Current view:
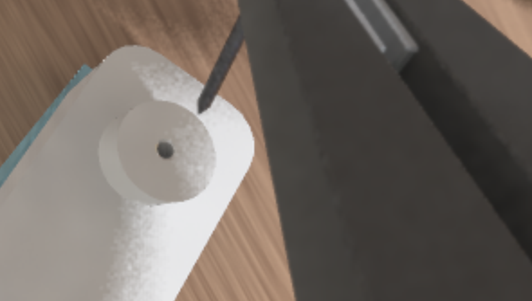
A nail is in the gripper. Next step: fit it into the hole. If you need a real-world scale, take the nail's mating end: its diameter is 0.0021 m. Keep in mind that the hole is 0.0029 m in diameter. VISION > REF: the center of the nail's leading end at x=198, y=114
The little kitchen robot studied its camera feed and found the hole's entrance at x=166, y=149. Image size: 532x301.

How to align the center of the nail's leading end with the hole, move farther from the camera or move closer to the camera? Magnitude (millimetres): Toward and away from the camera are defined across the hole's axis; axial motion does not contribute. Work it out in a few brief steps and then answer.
Leading end at x=198, y=114, hole at x=166, y=149
Gap along the axis ≈ 9.5 mm
Pushed straight in, it lands at x=176, y=123
Its miss has a component of 21.4 px farther from the camera
Scale that way ≈ 5.42 px/mm
Offset = 21.4 / 5.42 = 3.9 mm
Answer: 3.9 mm closer

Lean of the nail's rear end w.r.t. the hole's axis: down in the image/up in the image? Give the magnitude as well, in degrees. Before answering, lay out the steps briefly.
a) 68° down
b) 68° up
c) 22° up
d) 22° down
Leading end at x=198, y=114
10 mm back along its center line: x=217, y=77
If it were straight, that would be at x=226, y=102
The difference has a component of 27.0 px up in the image
At about 7.15 px/mm, that's 27.0 / 7.15 = 3.8 mm
Its rear end leans asin(3.8 / 10) = 22° that way, so its leading end points down in the image
Answer: c
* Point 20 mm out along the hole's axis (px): x=216, y=132
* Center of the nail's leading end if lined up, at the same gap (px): x=187, y=142
